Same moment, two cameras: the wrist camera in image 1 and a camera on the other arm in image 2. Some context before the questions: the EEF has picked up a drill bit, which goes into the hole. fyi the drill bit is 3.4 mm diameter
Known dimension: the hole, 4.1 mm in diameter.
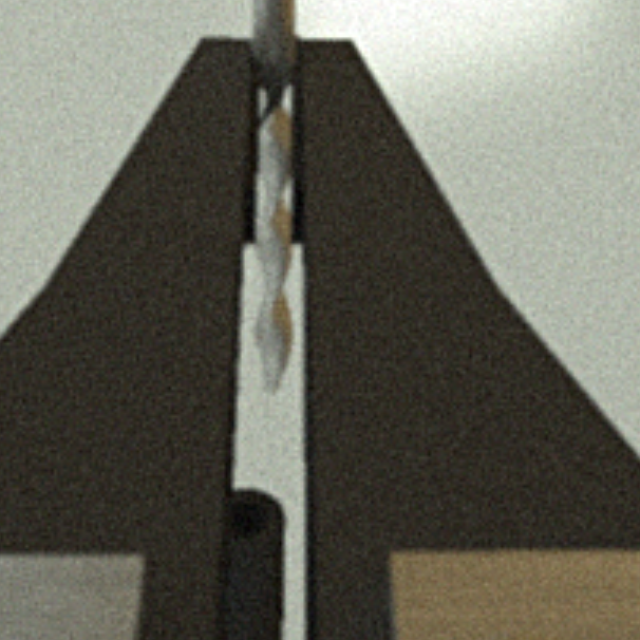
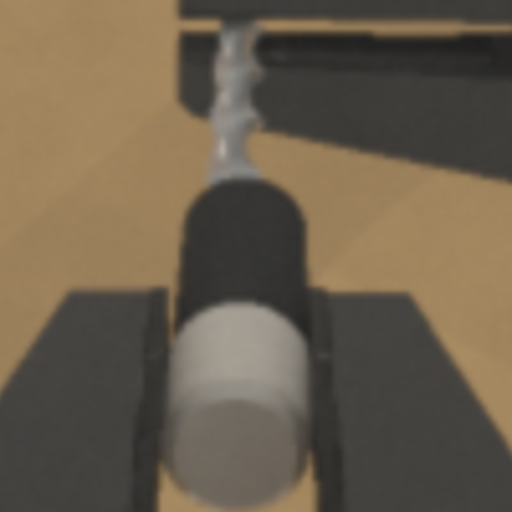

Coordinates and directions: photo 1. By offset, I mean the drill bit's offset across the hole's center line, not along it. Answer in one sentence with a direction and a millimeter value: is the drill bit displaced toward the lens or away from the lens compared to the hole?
It is displaced 1 mm away from the lens.
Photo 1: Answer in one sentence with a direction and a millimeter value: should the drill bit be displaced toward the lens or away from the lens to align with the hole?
It should be displaced 1 mm toward the lens.
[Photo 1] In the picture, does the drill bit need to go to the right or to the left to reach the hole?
It needs to go to the left.
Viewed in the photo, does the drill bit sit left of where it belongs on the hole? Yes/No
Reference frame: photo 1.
No
